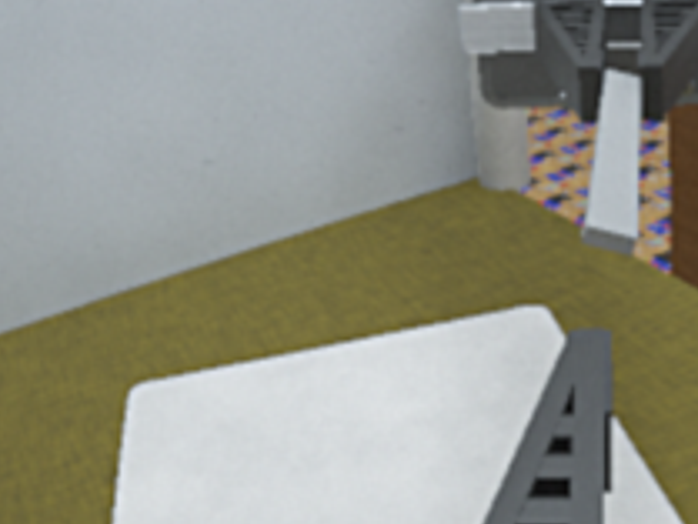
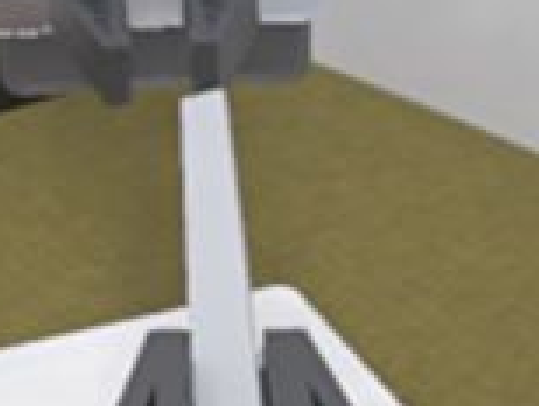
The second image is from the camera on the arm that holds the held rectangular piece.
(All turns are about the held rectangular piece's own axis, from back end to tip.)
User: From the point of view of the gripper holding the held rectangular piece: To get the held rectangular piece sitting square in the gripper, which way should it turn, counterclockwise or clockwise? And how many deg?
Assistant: Clockwise, 17 degrees

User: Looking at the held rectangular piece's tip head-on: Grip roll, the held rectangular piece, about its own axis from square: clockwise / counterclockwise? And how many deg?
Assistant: Clockwise, 17 degrees
